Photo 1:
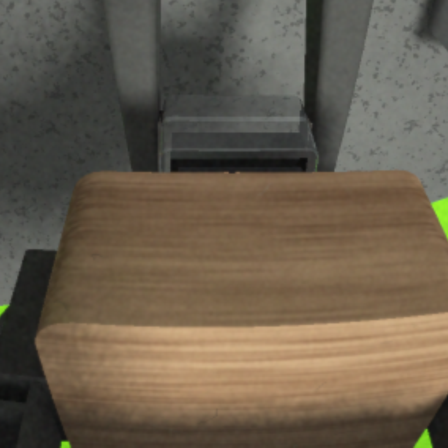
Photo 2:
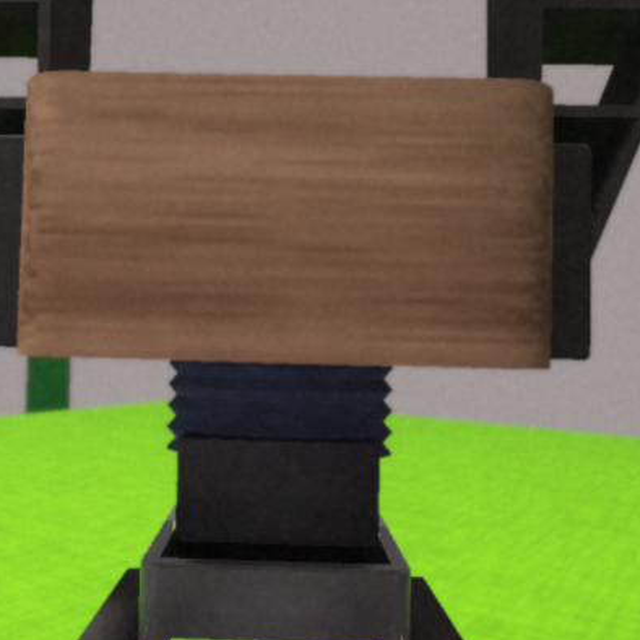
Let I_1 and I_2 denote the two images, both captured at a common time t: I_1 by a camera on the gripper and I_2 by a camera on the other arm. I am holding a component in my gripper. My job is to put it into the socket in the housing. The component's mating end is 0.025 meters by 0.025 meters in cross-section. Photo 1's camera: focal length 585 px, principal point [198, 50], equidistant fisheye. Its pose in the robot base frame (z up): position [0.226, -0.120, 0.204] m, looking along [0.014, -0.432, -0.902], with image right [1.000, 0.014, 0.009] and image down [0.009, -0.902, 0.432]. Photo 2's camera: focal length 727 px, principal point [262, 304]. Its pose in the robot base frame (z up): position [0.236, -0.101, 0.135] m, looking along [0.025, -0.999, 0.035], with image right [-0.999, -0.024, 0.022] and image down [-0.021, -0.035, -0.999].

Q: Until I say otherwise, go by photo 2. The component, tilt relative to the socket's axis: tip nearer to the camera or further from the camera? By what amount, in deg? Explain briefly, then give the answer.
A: Tip at [276, 519]
50 mm back along its center line: [285, 164]
If it were straight, that would be at [284, 164]
The difference has a component of 0.0 px further from the camera
At about 1.61 px/mm, that's 0.0 / 1.61 = 0.0 mm
Its back end leans asin(0.0 / 50) = 0° that way
So: 0 degrees
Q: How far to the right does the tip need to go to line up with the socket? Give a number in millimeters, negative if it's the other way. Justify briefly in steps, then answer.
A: Tip at [276, 519], socket at [275, 529]
Gap along the axis ≈ 1.8 mm
Pushed straight in, it lands at [276, 532]
Its miss has a component of 0.8 px to the right
Scale that way ≈ 7.1 px/mm
Offset = 0.8 / 7.1 = 0.1 mm
So: -0.1
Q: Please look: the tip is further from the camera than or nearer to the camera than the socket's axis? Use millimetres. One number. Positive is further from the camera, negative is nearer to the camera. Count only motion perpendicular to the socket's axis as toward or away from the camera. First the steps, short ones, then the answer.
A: Photo 2: tip at [276, 519], socket at [275, 529]
Photo 1: tip at [236, 210], socket at [236, 210]
Let g be the gap along the axis, d the offset away from photo 2's camera, and s the offset to the right in photo 2
s ≈ 0.1 mm
In photo 2 it looks 1.4 mm out along the axis: 0.97 g + 0.26 d = 1.4
In photo 1 it looks 0.1 mm out along the axis: 0.66 g + 0.74 d - 0.09 s = 0.1
Solving: g = 1.8 mm, d = -1.5 mm
So: -1.5
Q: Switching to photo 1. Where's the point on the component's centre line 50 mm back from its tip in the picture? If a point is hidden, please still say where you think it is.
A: [253, 416]
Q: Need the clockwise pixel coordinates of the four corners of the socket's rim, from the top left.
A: [170, 158], [307, 158], [293, 254], [172, 255]
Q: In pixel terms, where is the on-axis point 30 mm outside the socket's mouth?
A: [245, 317]
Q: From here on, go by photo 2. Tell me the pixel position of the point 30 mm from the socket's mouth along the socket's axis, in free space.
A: [280, 318]
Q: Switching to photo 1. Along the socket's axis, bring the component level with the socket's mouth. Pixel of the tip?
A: [236, 205]
